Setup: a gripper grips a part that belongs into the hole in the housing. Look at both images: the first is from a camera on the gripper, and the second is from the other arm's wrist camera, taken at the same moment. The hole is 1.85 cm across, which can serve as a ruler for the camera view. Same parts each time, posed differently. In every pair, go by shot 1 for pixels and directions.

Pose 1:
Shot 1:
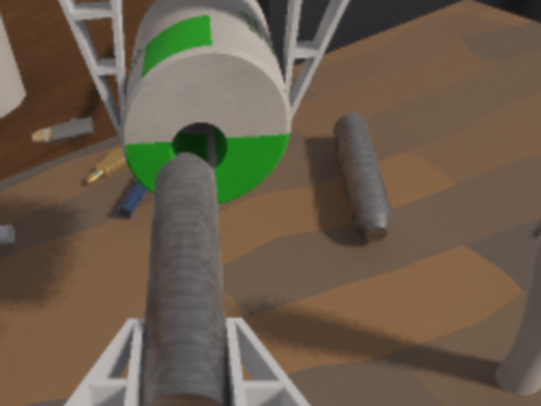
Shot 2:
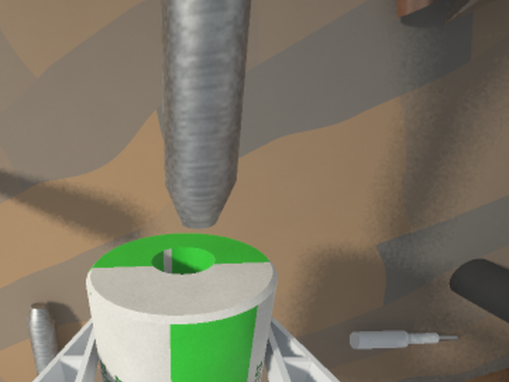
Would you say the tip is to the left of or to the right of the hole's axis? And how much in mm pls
4.3 mm left

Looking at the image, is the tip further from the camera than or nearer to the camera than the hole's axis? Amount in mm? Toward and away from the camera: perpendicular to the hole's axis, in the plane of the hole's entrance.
0.8 mm nearer
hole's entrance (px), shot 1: (198, 149)
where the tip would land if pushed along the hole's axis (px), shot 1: (185, 148)

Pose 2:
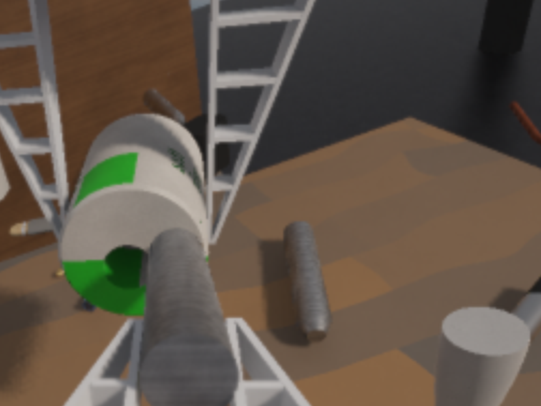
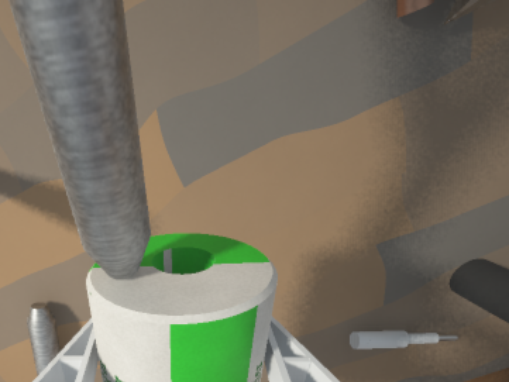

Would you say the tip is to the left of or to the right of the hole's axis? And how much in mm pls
15.7 mm right

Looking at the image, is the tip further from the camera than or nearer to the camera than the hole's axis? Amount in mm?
10.8 mm nearer
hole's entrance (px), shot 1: (128, 267)
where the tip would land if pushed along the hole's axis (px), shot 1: (175, 244)

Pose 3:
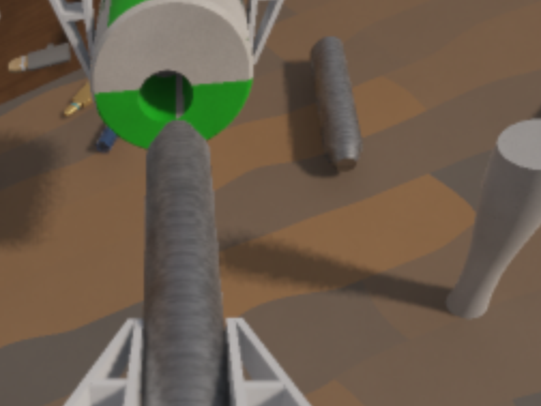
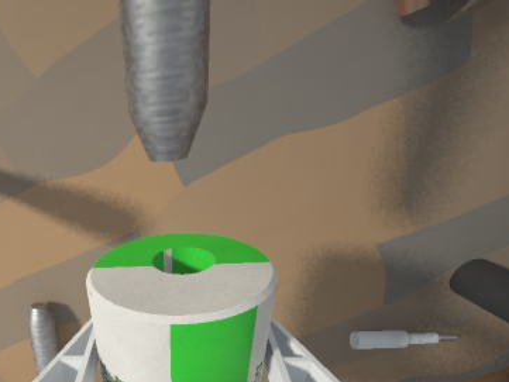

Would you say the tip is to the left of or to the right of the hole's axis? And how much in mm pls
3.5 mm right

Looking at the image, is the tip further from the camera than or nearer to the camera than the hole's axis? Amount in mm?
5.3 mm nearer
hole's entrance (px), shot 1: (165, 96)
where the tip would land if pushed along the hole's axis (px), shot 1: (176, 81)
